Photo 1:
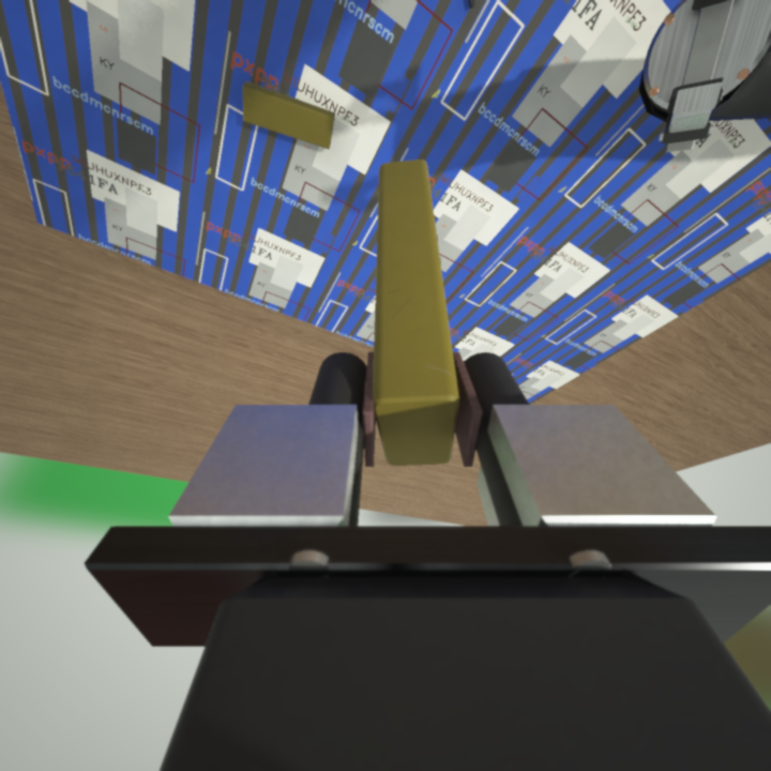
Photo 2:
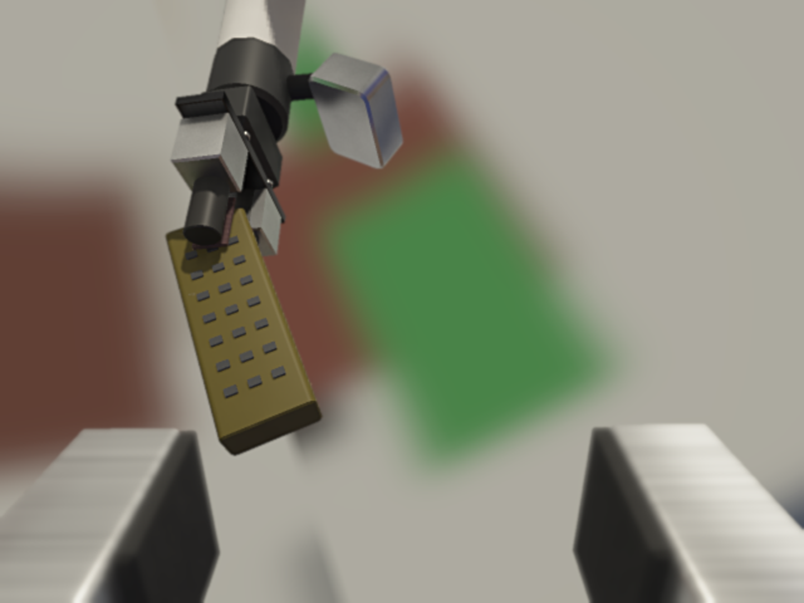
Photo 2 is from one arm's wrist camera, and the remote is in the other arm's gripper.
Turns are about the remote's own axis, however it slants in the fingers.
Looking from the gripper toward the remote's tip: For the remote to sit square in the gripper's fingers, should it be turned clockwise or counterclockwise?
clockwise
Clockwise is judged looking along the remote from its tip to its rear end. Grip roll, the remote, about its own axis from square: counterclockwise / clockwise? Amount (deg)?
clockwise, 6 degrees
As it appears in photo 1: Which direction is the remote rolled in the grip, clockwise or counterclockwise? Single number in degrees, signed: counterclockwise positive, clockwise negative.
6
